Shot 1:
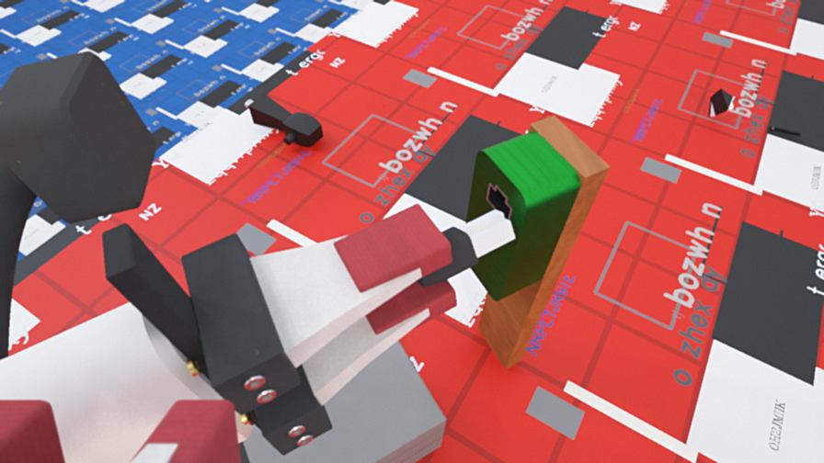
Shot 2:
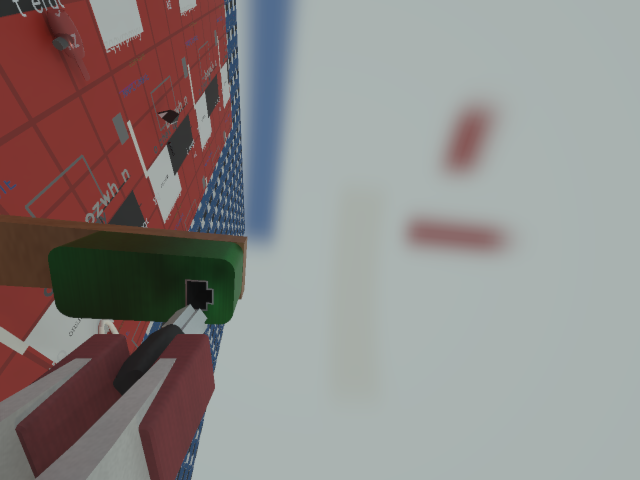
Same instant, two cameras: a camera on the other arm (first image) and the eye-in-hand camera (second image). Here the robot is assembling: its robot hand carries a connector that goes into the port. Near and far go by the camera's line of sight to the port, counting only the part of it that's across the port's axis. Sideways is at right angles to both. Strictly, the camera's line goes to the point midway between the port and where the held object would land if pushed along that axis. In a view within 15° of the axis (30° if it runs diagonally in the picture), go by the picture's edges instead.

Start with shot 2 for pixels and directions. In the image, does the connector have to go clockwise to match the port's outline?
Yes.
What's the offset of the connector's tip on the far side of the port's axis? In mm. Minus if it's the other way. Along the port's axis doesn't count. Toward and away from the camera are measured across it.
8
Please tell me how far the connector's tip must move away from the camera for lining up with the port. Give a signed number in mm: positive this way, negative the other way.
-8
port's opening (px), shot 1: (498, 203)
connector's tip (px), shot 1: (504, 225)
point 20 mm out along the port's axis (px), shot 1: (449, 224)
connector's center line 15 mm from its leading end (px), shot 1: (465, 244)
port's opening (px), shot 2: (196, 295)
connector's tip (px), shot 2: (192, 318)
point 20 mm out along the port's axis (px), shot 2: (177, 324)
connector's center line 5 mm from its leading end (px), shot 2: (186, 326)
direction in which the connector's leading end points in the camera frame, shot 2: [0.00, -0.28, 0.96]
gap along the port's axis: 4 mm
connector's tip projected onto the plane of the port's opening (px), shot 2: (195, 314)
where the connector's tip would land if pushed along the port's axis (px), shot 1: (512, 221)
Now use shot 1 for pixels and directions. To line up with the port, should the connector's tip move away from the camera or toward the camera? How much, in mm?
away, 4 mm
